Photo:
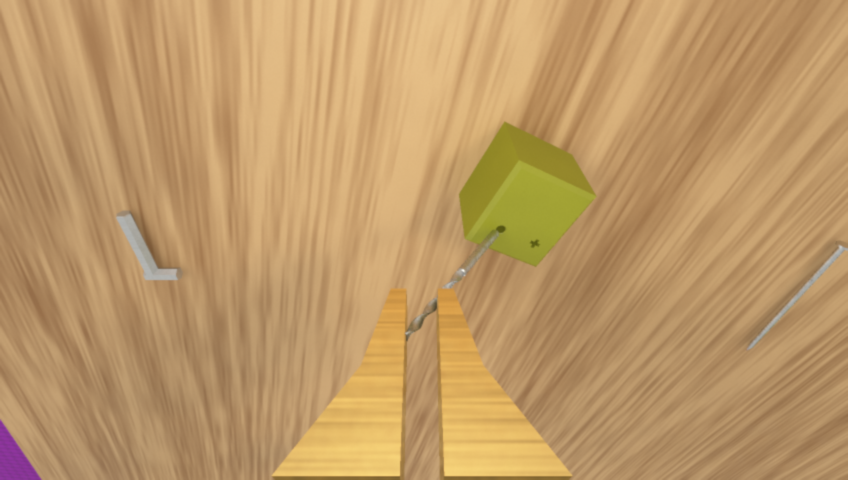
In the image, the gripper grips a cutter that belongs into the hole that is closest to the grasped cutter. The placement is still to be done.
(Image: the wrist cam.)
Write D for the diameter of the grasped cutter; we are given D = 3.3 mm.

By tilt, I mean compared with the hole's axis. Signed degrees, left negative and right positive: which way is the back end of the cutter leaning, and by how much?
-31.6°
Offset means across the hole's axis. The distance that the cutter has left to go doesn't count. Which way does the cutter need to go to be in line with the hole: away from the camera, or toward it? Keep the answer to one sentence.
It needs to go away from the camera.
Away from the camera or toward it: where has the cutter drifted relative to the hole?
Toward it
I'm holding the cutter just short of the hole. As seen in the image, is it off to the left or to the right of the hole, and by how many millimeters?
To the left, 2.2 mm
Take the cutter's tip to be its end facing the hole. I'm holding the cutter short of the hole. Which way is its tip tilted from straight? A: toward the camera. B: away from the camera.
B
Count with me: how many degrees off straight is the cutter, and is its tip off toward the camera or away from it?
10.7 degrees, away from the camera.
